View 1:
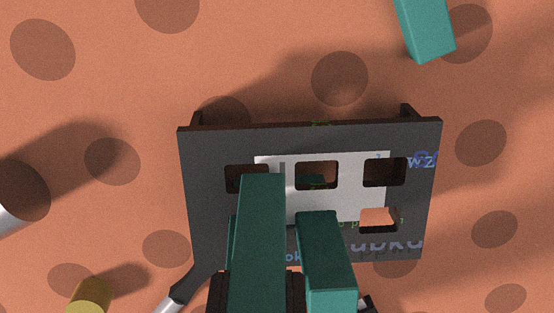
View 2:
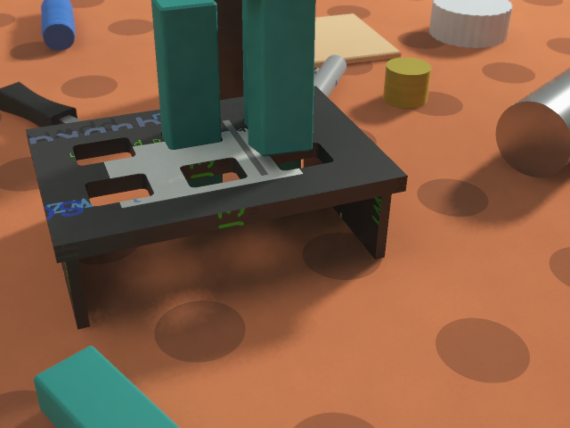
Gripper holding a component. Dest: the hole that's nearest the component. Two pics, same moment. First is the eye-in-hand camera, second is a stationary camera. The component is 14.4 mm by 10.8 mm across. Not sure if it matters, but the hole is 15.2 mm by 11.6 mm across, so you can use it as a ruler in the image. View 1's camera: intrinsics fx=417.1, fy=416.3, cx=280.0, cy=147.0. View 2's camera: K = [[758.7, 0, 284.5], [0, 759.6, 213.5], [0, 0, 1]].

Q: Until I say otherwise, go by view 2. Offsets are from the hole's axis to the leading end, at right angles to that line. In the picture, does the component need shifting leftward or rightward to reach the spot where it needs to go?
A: It needs shifting rightward.
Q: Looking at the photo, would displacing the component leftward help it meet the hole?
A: No
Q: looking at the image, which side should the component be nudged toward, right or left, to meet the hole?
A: right
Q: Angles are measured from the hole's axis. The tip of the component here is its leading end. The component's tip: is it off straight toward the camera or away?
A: Toward, by 11°.
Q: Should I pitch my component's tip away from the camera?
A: Yes.
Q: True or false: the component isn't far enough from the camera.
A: True
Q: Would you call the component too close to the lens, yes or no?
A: Yes
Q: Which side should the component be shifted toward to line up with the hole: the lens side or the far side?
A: the far side
